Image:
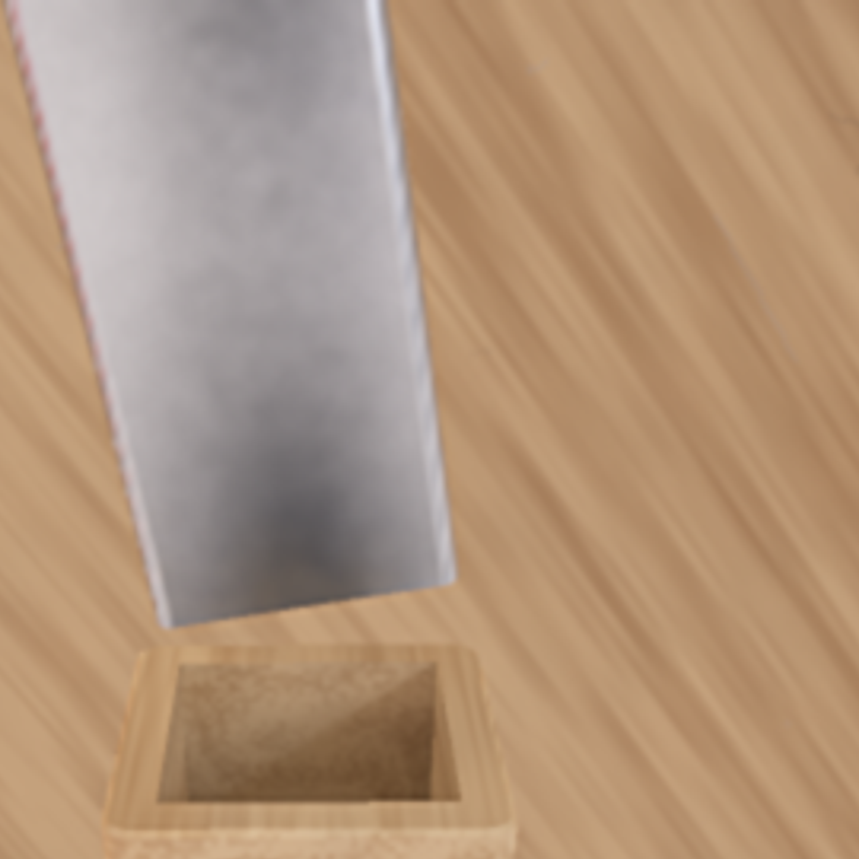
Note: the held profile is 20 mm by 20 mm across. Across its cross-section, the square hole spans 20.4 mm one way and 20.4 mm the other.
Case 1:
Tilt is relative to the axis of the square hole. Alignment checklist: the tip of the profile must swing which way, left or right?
left
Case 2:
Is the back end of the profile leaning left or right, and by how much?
Left, 9°
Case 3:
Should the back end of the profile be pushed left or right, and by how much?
Right, 9°
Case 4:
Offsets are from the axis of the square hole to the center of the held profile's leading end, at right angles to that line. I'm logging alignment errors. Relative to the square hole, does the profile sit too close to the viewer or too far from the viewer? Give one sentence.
It sits too far from the viewer.
